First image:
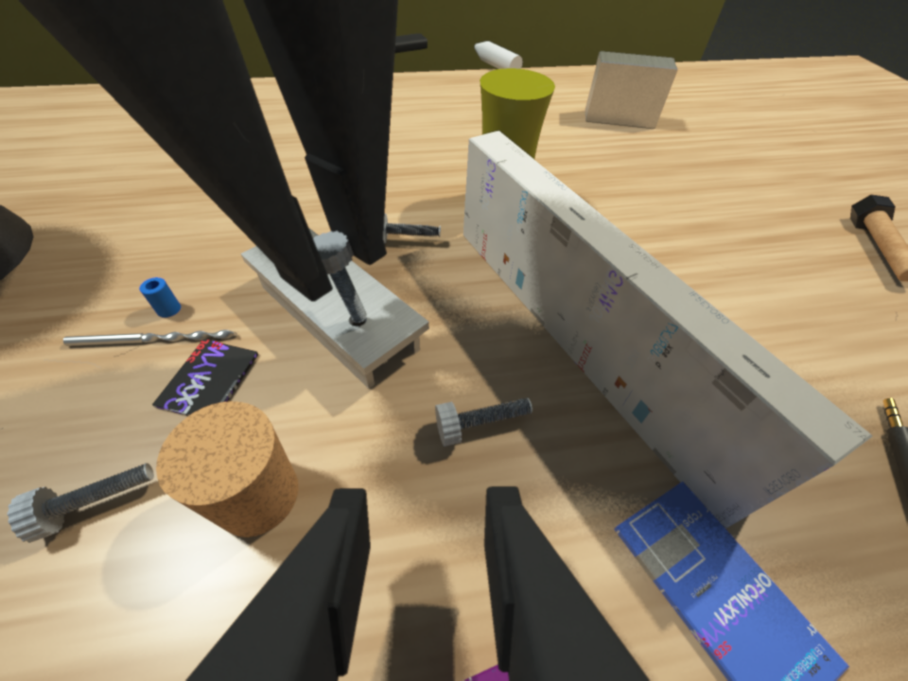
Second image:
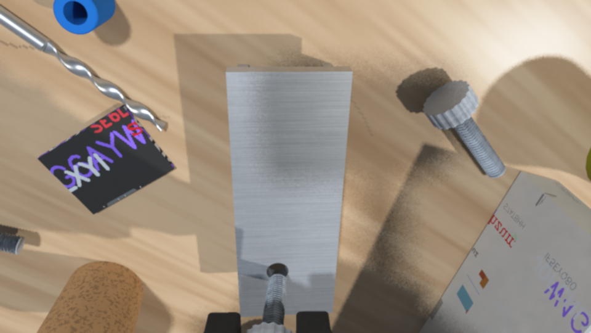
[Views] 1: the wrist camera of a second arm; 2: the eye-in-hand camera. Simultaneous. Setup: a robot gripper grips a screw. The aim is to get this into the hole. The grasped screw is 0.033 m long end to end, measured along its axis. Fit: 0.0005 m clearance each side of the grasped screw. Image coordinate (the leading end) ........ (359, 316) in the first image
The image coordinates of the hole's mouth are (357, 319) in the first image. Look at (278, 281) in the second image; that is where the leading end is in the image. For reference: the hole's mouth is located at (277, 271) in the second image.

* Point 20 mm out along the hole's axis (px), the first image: (349, 280)
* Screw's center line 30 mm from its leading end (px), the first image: (328, 253)
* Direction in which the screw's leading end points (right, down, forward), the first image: [0.16, 0.64, 0.75]
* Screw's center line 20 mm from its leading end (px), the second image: (272, 325)
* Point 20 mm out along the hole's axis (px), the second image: (280, 322)
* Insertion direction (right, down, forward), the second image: [-0.08, -0.48, 0.87]
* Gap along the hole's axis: 2.8 mm
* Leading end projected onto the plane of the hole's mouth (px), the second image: (277, 275)
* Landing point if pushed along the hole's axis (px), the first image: (360, 321)

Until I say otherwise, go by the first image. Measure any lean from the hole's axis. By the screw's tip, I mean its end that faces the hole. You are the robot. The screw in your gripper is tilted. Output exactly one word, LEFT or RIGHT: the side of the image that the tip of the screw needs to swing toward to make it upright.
LEFT

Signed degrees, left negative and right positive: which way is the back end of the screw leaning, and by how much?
-10°

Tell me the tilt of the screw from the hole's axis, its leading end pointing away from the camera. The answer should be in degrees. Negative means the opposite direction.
-4

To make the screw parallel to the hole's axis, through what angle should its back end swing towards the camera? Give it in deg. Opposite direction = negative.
4

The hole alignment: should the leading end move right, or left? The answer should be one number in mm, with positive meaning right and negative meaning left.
-0.8

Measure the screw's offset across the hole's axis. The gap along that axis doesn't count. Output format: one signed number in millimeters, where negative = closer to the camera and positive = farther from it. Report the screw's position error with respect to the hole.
-1.3
